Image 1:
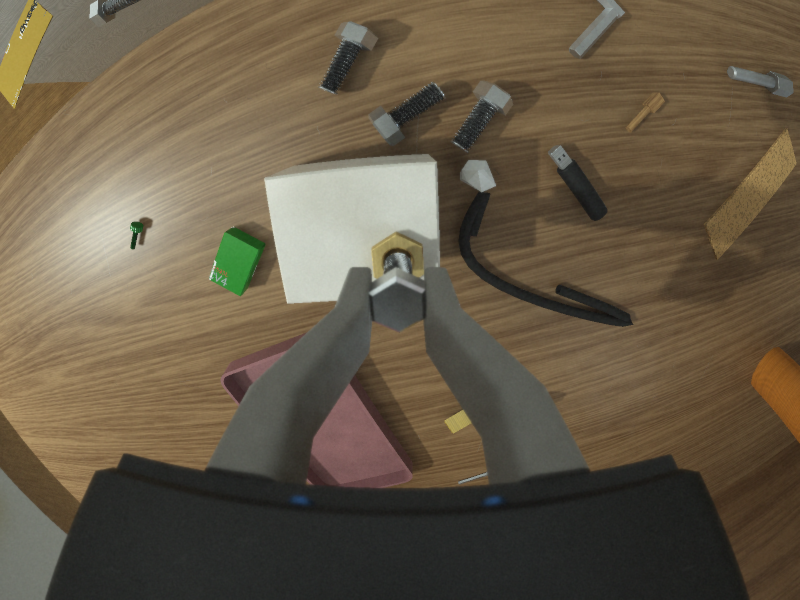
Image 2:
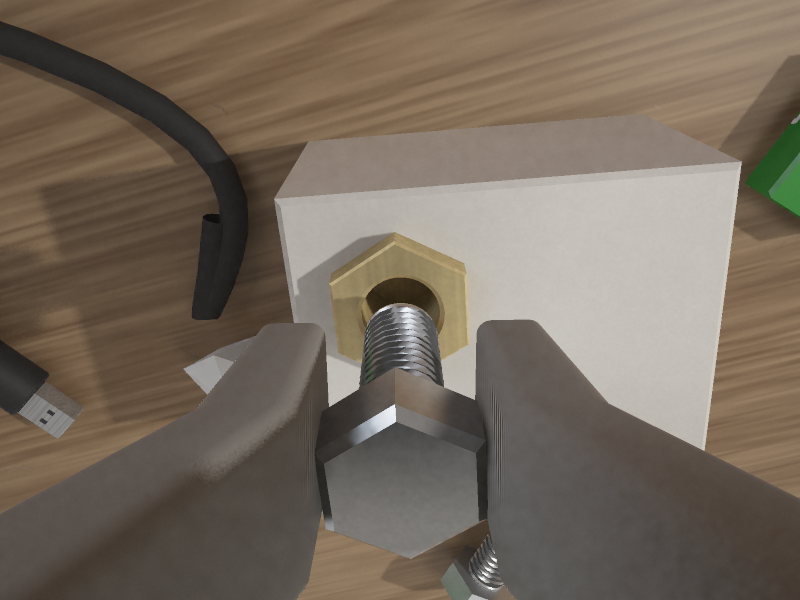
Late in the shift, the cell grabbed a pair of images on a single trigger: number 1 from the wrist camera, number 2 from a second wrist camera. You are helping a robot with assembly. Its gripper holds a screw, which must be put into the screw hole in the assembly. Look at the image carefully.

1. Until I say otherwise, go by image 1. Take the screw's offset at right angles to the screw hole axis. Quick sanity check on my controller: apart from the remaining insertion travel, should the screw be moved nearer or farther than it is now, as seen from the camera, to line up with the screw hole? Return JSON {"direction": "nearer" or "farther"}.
{"direction": "farther"}

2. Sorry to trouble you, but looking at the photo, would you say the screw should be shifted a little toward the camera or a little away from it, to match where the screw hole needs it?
away

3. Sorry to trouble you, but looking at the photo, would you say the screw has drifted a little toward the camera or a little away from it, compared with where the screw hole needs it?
toward
